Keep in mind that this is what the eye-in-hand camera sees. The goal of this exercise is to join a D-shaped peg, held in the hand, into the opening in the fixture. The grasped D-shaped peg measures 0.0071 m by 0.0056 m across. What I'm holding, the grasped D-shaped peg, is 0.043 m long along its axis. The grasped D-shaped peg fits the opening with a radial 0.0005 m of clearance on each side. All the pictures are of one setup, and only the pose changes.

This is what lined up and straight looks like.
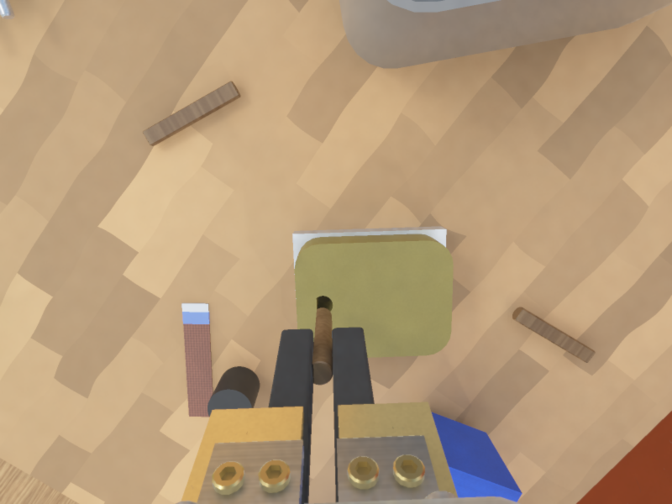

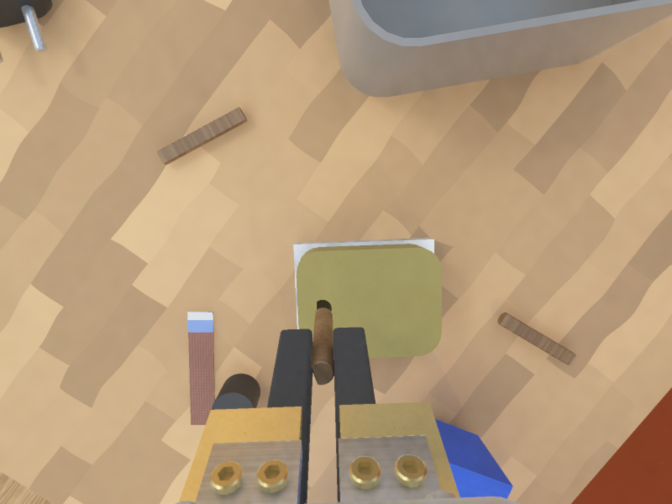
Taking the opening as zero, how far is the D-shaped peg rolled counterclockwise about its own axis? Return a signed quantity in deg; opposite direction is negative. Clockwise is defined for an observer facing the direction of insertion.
17.5
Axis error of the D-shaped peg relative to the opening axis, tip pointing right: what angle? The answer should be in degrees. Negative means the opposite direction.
1.6
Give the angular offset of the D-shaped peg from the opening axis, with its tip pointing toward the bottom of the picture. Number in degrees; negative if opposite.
-4.9
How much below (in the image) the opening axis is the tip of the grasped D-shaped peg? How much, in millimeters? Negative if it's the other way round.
-3.5
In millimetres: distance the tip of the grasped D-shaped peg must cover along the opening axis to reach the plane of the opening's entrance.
Unclear from nearly end-on: roughly 11 to 30 mm. A look from the side would settle it.

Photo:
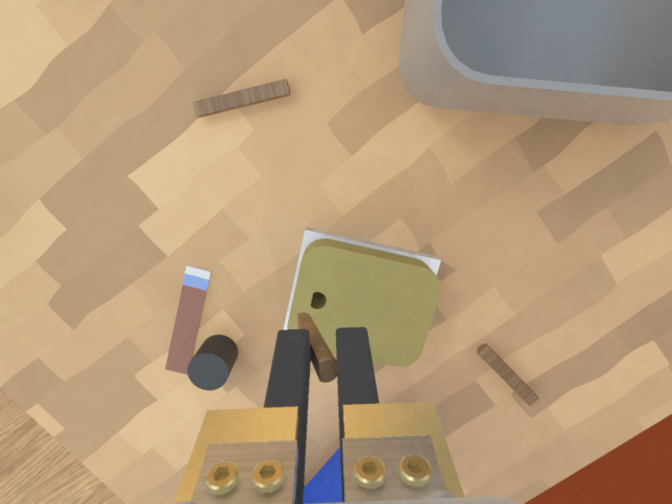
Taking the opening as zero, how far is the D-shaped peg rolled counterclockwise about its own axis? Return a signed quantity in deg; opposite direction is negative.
14.7
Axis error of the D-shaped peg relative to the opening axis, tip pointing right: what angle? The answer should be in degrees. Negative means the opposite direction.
-12.0
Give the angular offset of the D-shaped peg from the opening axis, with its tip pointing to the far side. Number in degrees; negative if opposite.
6.1
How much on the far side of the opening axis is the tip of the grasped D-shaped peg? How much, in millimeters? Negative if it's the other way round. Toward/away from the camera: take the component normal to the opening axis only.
-1.8
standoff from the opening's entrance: 29.1 mm

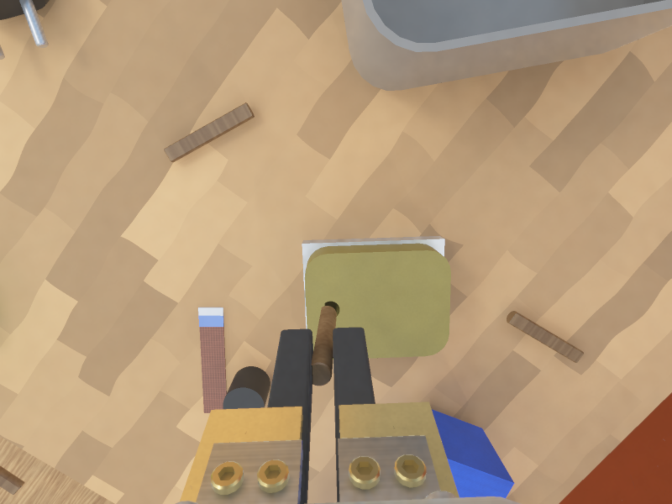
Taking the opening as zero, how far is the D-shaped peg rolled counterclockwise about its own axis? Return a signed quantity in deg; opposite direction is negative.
0.0
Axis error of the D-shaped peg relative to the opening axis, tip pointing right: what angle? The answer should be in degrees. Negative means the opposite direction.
2.8
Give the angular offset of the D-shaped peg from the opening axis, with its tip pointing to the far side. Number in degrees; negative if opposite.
-1.6
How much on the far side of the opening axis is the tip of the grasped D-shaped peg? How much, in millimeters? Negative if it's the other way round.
-7.3
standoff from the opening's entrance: 24.9 mm

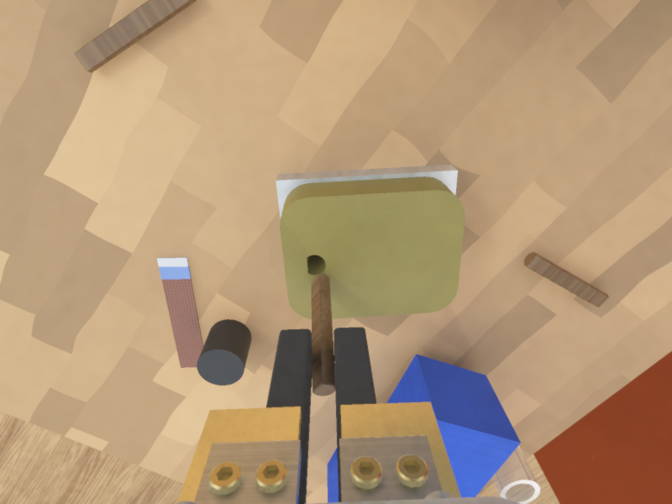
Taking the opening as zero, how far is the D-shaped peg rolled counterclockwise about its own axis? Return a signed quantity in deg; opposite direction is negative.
-32.2
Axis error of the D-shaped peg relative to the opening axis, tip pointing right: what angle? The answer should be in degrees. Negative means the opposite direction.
-1.6
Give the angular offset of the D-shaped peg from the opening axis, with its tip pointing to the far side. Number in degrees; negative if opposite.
-16.3
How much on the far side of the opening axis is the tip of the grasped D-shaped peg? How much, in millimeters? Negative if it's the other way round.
5.4
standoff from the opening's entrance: 1.0 mm

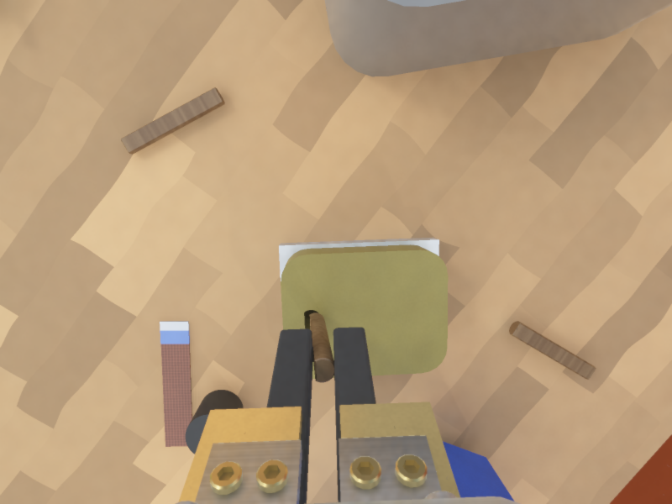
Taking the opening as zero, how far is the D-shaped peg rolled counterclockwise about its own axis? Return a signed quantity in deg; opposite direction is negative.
0.0
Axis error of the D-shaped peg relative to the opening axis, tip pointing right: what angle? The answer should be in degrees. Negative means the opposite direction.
-2.7
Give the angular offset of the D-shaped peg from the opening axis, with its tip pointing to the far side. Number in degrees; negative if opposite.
0.2
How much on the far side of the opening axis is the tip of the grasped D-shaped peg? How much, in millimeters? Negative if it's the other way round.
-0.1
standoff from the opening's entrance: 2.0 mm

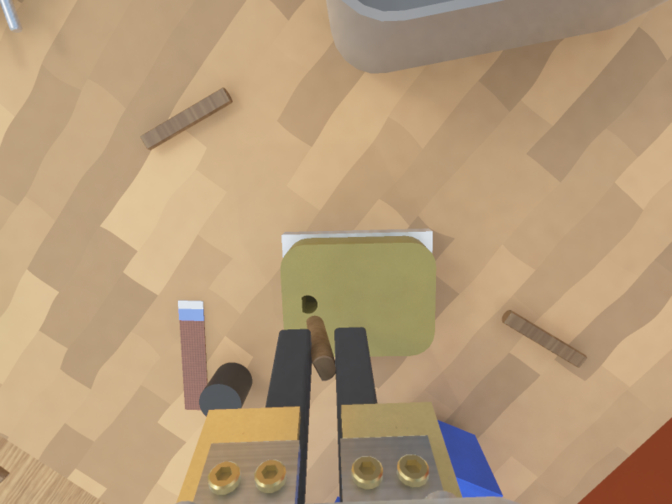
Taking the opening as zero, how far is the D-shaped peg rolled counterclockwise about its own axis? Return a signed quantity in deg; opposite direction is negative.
25.2
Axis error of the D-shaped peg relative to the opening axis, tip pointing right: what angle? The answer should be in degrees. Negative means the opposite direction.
-6.6
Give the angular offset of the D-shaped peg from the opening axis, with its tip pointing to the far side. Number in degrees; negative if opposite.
8.0
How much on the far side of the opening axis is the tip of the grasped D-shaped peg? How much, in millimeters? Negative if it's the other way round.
0.6
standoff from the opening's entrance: 17.3 mm

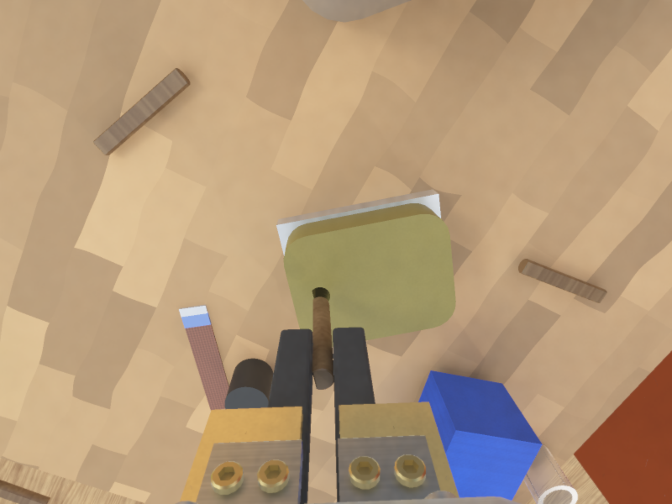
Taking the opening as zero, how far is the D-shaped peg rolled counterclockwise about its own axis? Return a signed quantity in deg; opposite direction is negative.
0.0
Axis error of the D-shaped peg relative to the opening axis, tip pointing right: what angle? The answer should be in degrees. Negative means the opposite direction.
-0.1
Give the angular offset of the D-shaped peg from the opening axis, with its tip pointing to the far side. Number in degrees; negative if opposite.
0.0
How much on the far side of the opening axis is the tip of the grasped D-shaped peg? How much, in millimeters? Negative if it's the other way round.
-0.2
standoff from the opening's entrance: 7.3 mm
